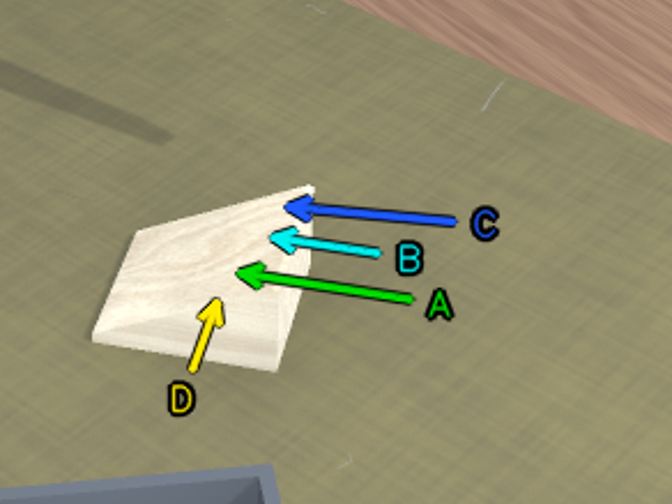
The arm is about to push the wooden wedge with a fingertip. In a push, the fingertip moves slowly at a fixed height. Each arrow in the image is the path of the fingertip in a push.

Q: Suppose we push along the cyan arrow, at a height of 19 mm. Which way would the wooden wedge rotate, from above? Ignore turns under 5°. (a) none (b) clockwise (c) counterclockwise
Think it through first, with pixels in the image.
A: The push goes from (377, 253) to (274, 237).
In the image, it goes mostly left.
The center of mass is at (228, 279). Projected to the push's height, it's at (229, 255).
The push's line passes above the center of mass.
Pushing left, above the center of mass, turns it counterclockwise.
Answer: c
